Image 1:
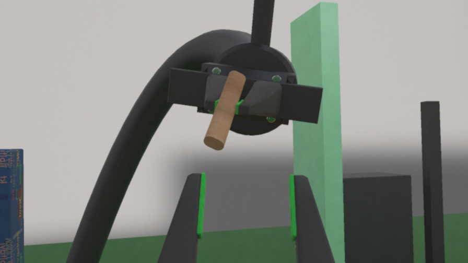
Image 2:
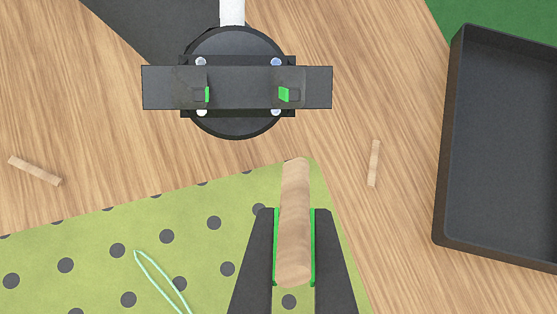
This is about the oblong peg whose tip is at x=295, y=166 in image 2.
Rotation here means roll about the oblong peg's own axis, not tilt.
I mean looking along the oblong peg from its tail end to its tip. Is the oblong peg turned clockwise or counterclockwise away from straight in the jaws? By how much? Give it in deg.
23° counterclockwise
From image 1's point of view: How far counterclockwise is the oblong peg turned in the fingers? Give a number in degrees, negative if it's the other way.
-23
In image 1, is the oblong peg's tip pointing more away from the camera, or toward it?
Toward
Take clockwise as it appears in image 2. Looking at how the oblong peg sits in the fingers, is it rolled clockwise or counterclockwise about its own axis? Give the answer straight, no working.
Counterclockwise
